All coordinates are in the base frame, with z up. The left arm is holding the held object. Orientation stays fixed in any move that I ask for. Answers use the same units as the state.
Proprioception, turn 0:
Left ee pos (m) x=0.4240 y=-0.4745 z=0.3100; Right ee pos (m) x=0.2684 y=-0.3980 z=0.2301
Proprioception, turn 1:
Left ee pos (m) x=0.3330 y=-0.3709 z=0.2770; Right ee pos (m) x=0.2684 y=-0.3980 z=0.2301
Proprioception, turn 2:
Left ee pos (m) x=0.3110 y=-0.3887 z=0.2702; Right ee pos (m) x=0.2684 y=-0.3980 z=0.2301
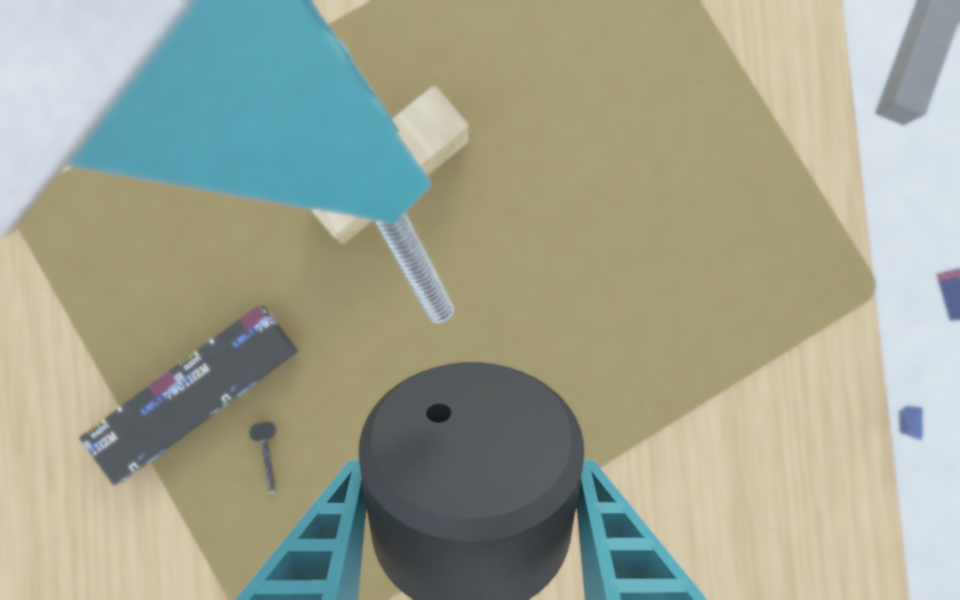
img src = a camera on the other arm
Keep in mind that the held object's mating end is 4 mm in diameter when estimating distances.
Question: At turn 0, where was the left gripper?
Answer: x=0.4240 y=-0.4745 z=0.3100
